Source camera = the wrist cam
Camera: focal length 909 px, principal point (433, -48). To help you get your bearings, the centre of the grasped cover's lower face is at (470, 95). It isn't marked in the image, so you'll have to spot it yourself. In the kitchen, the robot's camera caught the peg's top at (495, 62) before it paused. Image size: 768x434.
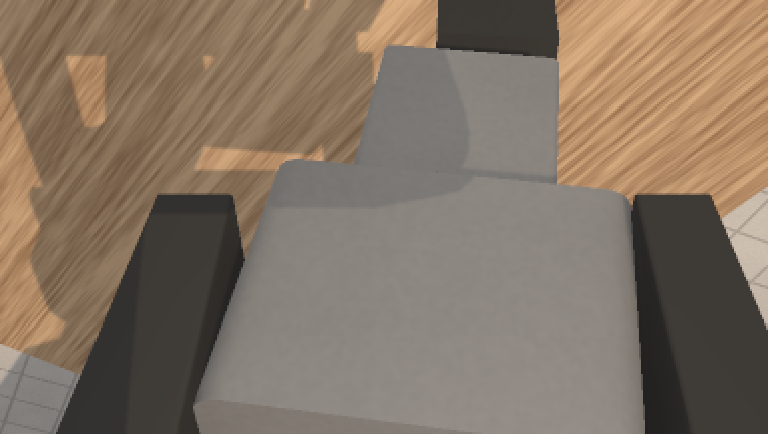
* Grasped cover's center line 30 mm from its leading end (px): (435, 341)
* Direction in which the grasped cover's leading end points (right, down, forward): [0.13, -0.55, 0.82]

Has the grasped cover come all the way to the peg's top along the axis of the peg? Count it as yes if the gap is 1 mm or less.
No
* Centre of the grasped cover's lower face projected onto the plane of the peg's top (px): (470, 63)
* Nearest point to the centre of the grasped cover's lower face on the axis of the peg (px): (496, 95)

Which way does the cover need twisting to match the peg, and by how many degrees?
Clockwise, 2°

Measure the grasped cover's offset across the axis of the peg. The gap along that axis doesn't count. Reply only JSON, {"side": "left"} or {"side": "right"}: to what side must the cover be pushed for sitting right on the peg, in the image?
{"side": "right"}

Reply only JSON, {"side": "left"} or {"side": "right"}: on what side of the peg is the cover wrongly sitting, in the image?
{"side": "left"}

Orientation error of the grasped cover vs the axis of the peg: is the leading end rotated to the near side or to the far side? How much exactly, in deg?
Far side, 1°
